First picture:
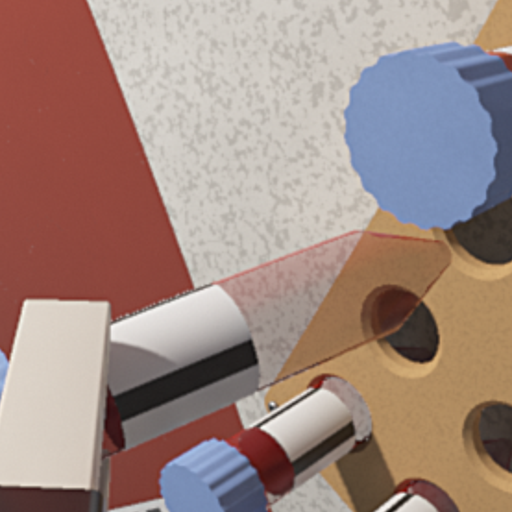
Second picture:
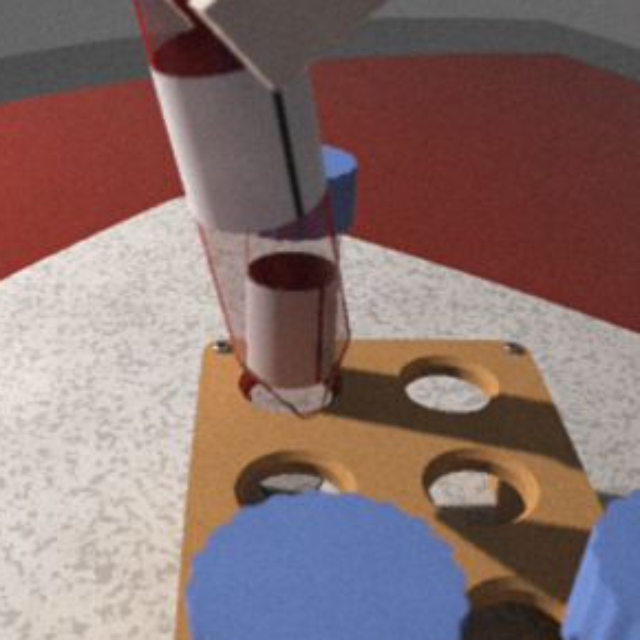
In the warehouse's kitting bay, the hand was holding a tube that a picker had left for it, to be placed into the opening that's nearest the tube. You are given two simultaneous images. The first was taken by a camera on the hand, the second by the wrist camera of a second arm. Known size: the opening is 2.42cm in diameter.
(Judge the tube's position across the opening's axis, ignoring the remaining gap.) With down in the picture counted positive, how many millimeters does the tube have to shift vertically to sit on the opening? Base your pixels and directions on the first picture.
-2 mm
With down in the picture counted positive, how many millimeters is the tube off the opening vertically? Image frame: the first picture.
2 mm
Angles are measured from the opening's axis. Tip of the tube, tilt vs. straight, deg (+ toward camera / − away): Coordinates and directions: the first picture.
15.3°
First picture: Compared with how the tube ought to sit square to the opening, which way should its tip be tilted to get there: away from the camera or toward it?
Away from the camera
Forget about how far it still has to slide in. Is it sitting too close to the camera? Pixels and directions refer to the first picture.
Yes
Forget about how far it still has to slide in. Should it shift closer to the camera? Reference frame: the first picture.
No
